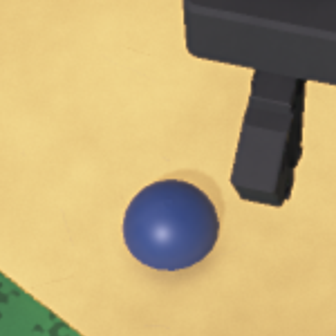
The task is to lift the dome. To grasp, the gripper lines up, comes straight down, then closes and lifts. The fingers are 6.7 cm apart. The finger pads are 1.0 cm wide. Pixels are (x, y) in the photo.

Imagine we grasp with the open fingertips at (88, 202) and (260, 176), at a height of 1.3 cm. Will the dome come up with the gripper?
No.
